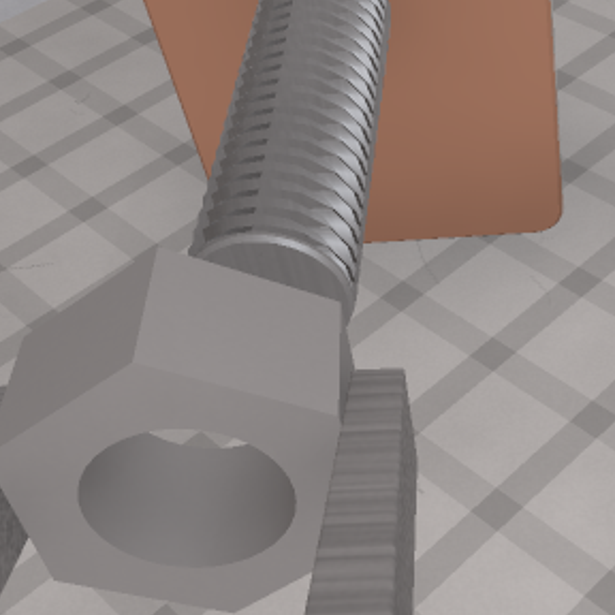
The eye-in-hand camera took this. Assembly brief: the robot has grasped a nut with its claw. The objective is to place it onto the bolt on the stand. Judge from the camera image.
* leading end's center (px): [206, 383]
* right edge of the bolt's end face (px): [346, 318]
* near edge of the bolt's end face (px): [282, 245]
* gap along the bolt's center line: 14 mm
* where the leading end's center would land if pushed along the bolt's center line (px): [224, 304]

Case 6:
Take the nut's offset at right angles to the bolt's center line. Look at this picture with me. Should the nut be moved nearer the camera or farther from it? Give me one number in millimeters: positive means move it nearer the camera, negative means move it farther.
+3 mm

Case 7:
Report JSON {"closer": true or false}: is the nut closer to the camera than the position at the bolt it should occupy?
{"closer": false}

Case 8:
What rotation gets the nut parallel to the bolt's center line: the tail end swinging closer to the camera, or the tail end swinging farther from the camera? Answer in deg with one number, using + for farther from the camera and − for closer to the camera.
7
